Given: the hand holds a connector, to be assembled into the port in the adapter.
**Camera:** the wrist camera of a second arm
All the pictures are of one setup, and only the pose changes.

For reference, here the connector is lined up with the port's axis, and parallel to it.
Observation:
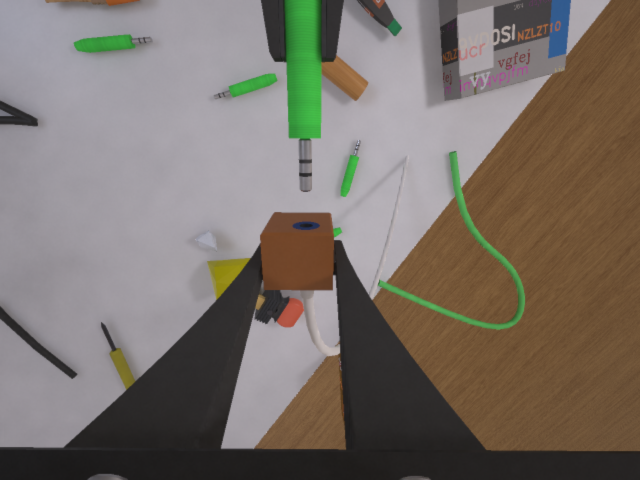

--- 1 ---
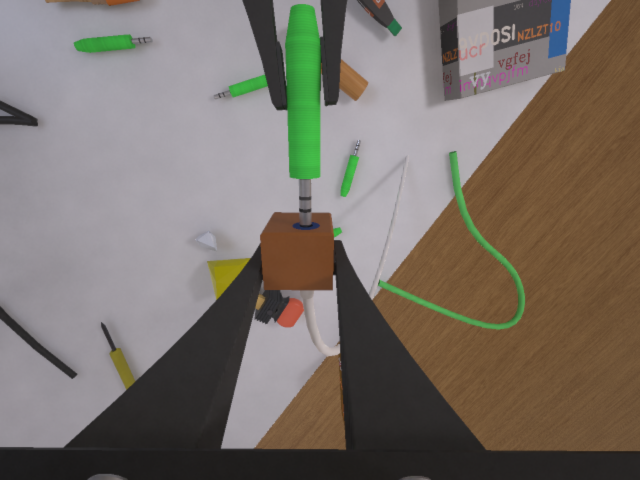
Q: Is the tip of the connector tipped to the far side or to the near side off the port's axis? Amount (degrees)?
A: 0 degrees
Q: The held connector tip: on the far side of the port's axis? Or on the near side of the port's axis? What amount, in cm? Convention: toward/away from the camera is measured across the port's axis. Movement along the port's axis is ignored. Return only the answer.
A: 0.00 cm
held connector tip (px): [305, 225]
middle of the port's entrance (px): [306, 225]
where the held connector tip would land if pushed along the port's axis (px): [305, 225]
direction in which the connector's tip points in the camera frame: [0.00, 0.94, 0.35]
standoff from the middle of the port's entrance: 0.02 cm

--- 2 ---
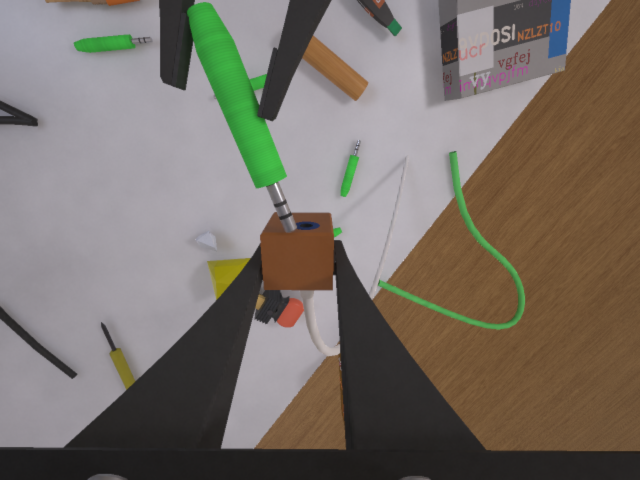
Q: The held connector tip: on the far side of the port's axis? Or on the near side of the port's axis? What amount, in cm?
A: near side, 0.63 cm
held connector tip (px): [291, 231]
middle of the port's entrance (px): [306, 225]
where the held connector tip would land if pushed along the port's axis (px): [291, 232]
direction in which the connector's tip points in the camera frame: [0.33, 0.88, 0.34]
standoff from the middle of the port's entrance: 0.06 cm
